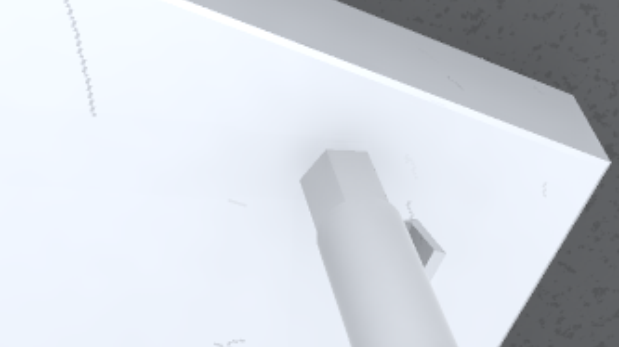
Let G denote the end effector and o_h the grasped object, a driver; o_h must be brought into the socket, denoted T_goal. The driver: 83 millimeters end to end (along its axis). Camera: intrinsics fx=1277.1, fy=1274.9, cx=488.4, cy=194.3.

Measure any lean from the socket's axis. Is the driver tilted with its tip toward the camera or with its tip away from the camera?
It's tilted 4° with its tip toward the camera.
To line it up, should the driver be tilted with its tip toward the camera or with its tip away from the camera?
Tilt it 4° with its tip away from the camera.
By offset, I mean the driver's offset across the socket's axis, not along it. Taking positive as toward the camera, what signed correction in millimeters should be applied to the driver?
-12.5 mm
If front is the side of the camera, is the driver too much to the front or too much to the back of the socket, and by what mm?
Too much to the front, 12.5 mm.
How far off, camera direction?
12.5 mm too close to the camera.
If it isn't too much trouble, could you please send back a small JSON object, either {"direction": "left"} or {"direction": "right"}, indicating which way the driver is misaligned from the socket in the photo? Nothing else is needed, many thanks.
{"direction": "left"}
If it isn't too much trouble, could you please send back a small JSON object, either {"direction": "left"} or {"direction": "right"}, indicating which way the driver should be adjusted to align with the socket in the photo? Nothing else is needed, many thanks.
{"direction": "right"}
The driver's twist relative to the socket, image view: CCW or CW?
CW
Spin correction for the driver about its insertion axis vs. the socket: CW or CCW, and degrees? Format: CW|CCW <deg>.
CCW 15
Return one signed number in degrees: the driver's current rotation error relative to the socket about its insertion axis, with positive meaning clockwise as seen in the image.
15
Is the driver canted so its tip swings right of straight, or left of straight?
Left
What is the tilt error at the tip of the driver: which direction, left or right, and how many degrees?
Left, 5°
